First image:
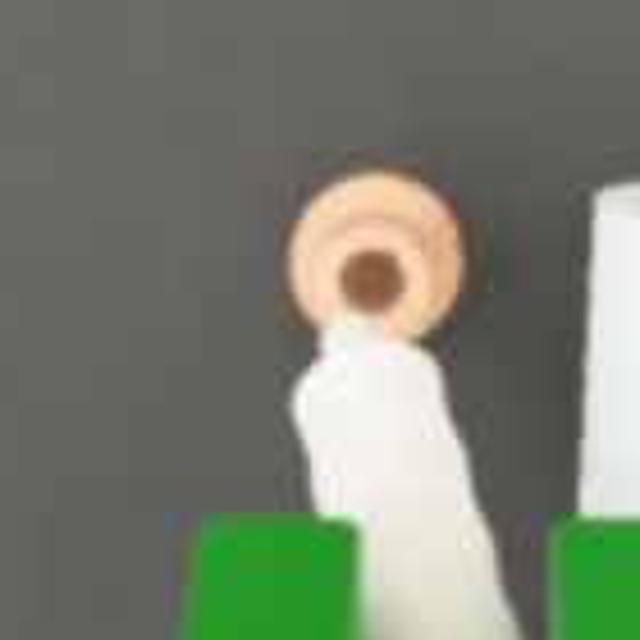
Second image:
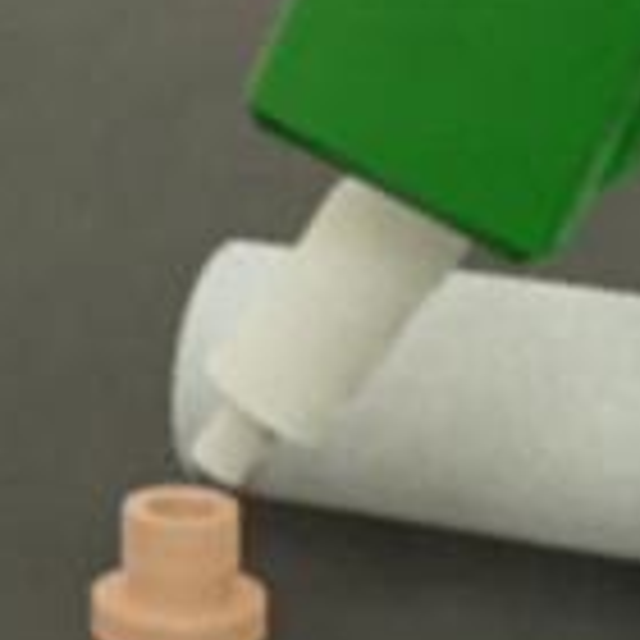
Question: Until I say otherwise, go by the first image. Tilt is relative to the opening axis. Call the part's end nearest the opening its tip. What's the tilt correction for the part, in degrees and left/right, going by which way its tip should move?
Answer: 14° right

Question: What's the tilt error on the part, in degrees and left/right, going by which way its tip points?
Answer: 14° left

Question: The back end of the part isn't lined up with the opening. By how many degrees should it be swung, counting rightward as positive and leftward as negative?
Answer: -14°

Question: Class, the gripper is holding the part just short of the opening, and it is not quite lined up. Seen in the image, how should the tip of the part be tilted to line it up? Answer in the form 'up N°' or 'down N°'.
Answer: down 31°

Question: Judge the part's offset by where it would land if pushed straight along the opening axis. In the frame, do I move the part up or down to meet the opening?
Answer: up

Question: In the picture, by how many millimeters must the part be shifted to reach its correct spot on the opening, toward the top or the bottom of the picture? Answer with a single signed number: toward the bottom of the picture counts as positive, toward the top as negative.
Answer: -2.6 mm

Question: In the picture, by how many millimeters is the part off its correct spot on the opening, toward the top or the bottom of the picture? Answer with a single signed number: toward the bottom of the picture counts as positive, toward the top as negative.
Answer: +2.6 mm

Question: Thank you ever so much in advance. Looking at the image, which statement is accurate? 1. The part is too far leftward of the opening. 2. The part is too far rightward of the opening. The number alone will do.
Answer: 1

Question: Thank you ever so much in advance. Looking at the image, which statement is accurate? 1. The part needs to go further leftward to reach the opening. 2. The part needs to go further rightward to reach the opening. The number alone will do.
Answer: 2

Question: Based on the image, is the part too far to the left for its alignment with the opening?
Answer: Yes
